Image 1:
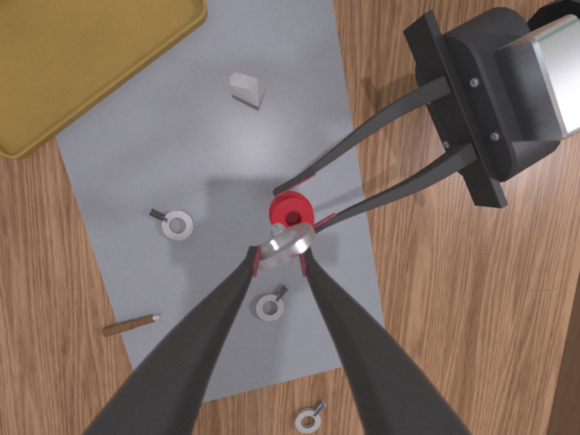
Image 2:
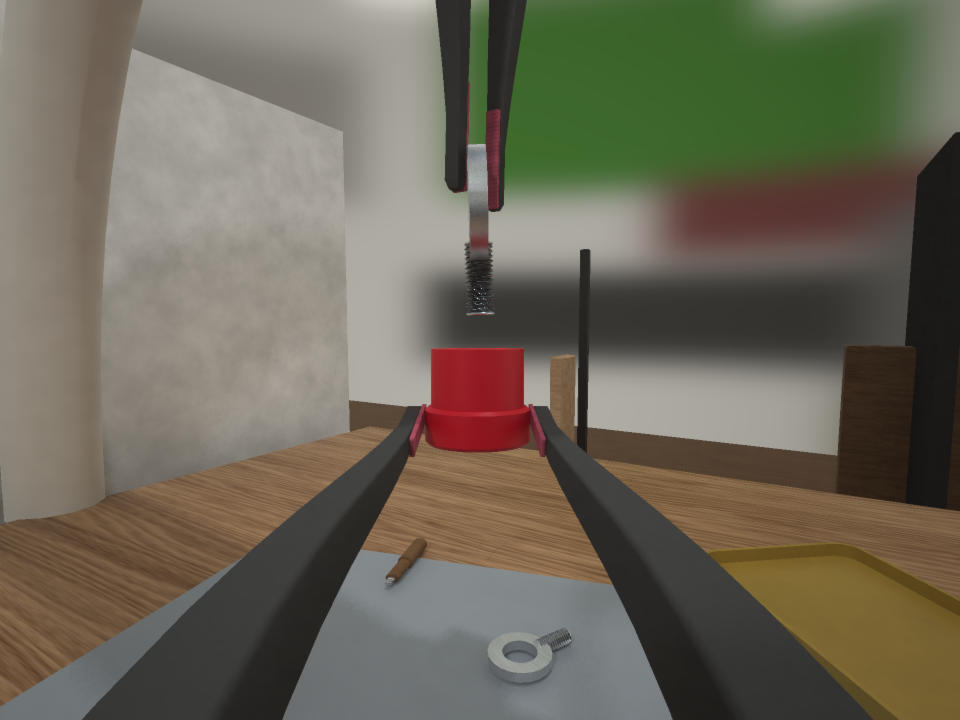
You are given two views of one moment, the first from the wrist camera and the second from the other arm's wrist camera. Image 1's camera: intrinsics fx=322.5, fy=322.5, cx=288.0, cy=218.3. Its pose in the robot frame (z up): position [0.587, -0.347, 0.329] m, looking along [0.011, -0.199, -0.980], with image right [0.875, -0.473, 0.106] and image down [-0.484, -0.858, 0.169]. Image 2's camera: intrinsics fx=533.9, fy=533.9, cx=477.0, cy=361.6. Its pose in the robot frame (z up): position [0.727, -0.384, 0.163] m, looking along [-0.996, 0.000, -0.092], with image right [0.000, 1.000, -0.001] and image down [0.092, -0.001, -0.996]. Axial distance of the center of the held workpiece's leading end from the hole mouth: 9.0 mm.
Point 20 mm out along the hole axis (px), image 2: (477, 269)
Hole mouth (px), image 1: (293, 219)

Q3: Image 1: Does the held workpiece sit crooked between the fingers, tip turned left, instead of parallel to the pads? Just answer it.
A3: Yes

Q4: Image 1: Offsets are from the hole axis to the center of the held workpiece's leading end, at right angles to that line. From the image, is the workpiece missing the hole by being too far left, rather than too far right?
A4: Yes

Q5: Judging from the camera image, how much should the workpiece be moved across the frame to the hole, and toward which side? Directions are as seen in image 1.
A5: 9 mm toward the right
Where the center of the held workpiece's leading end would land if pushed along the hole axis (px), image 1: (277, 226)

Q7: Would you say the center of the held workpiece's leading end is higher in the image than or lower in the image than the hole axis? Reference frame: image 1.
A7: Lower

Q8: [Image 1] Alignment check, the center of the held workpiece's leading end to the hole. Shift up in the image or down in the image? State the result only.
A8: Up
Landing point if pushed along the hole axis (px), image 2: (480, 348)
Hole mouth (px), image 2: (477, 348)
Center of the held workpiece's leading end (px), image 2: (480, 314)
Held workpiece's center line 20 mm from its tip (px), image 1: (281, 240)
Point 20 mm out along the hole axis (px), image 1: (296, 227)

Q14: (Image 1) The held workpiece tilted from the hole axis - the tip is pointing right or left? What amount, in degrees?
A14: Left, 3°

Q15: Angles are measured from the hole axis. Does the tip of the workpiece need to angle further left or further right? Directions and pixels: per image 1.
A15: Further right

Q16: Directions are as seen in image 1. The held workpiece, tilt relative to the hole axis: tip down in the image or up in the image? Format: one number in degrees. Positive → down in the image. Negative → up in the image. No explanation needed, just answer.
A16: 0
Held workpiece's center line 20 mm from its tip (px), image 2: (478, 240)
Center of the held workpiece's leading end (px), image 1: (277, 230)

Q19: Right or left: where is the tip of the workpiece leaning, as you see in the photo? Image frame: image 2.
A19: right

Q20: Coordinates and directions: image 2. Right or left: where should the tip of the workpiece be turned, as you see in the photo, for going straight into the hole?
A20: left
